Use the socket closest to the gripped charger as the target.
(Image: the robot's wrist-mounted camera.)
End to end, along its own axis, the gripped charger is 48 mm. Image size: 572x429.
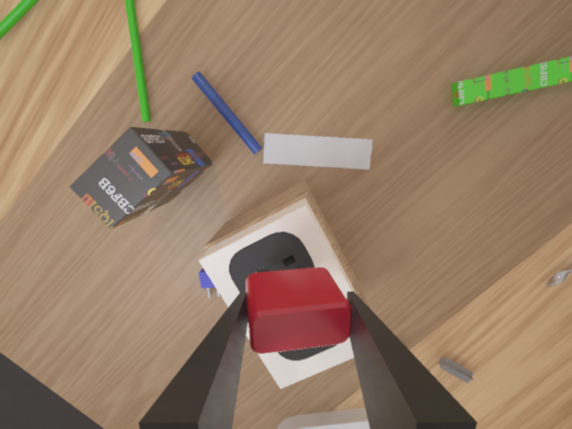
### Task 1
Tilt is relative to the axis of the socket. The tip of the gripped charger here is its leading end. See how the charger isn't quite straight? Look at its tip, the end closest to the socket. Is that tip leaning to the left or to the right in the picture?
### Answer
Left

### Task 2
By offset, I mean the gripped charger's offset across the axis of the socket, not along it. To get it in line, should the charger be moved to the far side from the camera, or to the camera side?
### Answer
To the far side from the camera, 3.0 mm.

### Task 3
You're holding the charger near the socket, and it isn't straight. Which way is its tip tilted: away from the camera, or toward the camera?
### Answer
toward

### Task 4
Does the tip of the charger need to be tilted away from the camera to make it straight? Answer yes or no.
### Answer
yes

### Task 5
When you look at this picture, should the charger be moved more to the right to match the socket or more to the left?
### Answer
left

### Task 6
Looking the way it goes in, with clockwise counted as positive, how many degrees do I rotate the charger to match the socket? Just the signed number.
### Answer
-28

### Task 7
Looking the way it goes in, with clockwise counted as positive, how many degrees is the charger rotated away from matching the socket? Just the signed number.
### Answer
+28
